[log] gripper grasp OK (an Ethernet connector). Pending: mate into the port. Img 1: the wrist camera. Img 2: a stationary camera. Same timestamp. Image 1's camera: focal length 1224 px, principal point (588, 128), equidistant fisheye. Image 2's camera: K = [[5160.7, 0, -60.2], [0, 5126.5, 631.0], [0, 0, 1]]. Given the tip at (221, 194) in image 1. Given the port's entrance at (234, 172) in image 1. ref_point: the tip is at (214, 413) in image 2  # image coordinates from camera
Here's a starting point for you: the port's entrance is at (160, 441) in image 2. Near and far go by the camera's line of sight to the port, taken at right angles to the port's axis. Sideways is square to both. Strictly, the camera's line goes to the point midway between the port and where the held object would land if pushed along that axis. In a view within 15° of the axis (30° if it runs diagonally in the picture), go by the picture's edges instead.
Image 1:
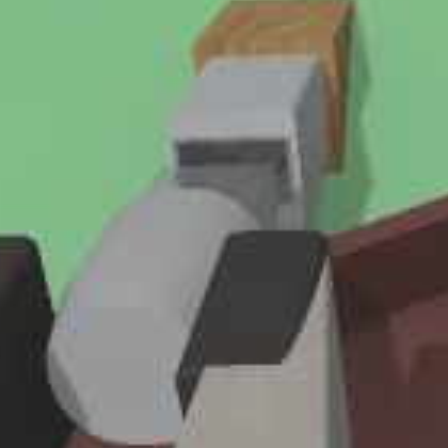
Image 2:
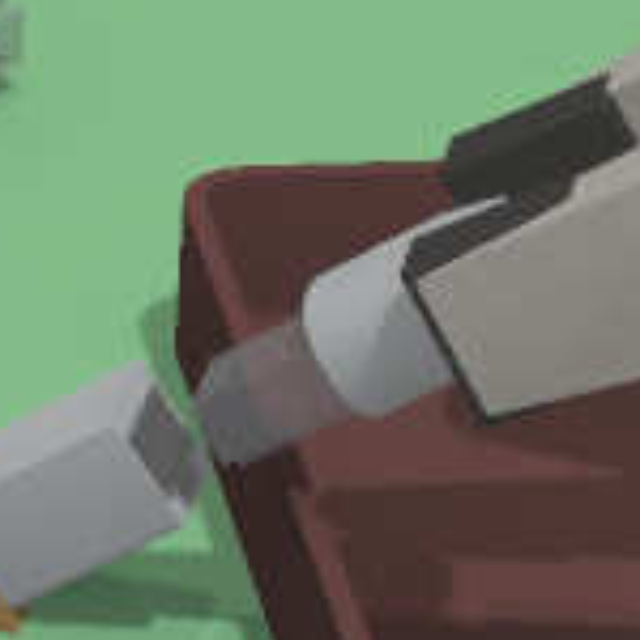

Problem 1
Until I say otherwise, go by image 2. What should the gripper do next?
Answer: It's lined up and straight, so push it straight in.
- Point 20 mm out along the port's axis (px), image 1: (193, 252)
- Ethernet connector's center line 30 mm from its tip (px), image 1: (148, 338)
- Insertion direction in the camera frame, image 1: [-0.07, -0.33, 0.94]
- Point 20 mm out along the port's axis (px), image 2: (328, 357)
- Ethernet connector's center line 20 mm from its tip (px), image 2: (384, 328)
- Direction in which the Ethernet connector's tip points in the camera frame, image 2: [-0.80, 0.39, 0.46]
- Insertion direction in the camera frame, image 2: [-0.80, 0.39, 0.46]
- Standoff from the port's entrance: 6.6 mm
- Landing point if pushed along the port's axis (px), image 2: (160, 440)
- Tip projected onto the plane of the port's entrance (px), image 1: (233, 170)
